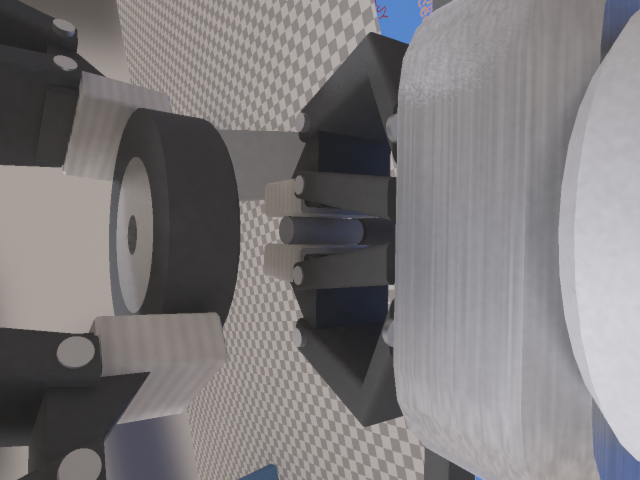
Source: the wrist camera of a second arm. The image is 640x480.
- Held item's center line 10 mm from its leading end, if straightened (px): (148, 235)
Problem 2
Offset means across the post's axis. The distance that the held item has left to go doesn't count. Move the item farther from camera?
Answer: Yes
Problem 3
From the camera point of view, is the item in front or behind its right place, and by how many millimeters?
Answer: In front, 0.9 mm
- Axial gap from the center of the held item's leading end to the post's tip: 26.2 mm
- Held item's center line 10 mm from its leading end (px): (148, 235)
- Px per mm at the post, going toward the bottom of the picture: 3.7
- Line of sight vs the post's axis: 59°
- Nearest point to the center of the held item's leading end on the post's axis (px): (191, 227)
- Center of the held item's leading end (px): (192, 236)
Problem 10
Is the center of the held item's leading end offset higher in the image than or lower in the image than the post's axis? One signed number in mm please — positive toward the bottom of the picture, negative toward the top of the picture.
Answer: 2.1
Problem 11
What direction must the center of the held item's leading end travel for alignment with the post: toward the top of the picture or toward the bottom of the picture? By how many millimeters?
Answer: Up, 2.1 mm
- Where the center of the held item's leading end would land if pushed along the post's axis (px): (287, 237)
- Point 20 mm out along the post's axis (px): (216, 227)
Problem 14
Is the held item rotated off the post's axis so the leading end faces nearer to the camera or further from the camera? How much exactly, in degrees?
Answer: 0°
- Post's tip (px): (286, 230)
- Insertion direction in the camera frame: [0.81, 0.01, 0.58]
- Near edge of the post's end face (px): (293, 230)
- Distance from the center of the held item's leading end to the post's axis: 2.3 mm
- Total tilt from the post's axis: 0°
